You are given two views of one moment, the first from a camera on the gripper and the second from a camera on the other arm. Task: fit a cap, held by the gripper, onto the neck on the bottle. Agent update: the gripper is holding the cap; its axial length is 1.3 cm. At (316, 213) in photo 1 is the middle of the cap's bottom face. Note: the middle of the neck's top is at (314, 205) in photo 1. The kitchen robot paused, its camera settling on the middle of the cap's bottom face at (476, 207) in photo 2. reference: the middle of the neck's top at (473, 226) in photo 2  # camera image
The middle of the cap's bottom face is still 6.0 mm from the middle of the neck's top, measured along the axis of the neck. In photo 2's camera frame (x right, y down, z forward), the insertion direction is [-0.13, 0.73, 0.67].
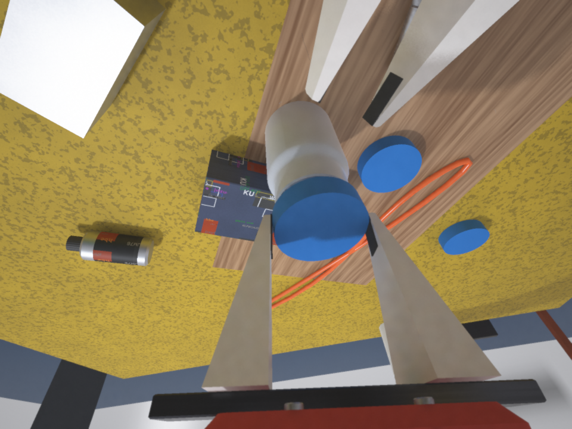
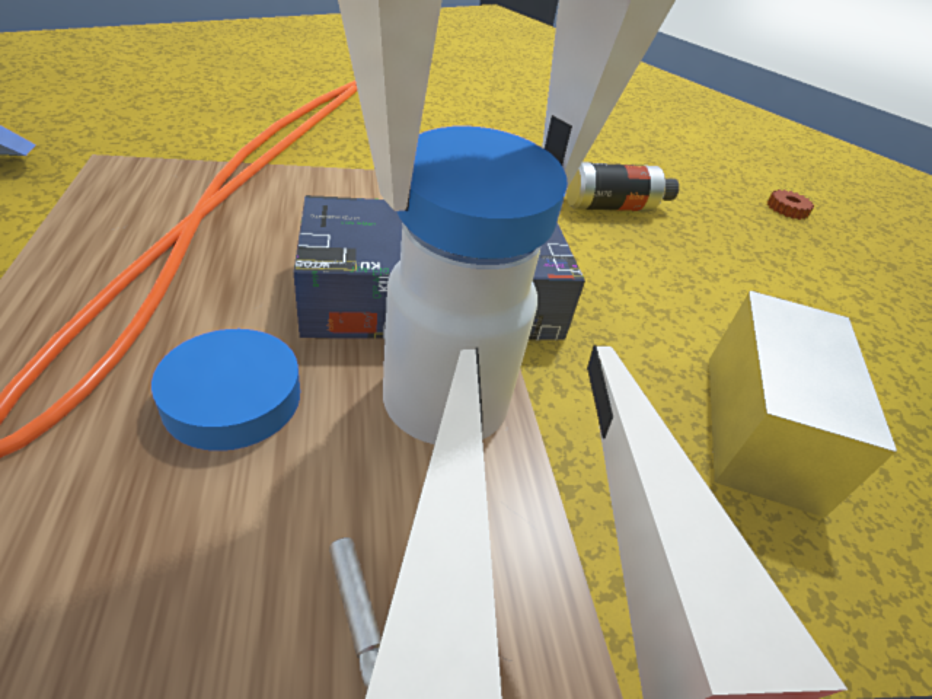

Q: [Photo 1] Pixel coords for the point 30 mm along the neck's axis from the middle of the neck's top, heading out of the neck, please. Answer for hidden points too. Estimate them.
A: (324, 252)
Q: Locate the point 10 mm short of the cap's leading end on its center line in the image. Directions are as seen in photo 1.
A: (320, 227)
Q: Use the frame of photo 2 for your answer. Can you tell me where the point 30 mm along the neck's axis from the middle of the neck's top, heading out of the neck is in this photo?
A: (490, 122)
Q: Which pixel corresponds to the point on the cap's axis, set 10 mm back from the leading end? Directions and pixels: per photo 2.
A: (481, 176)
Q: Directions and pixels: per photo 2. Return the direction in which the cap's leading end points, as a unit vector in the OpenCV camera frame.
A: [-0.12, 0.67, 0.74]
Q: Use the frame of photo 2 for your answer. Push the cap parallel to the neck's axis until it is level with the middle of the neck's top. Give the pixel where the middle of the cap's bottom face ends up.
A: (473, 226)
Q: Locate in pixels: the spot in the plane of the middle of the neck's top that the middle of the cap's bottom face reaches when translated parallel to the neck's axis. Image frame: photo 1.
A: (314, 205)
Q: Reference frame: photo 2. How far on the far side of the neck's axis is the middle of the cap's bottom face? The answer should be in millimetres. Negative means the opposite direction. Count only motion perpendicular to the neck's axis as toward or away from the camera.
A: -0.2
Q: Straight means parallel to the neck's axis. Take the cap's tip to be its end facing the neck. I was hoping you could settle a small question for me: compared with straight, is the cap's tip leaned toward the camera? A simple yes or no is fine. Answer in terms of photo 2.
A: No
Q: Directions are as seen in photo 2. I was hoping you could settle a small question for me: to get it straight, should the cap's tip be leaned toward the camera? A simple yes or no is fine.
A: Yes
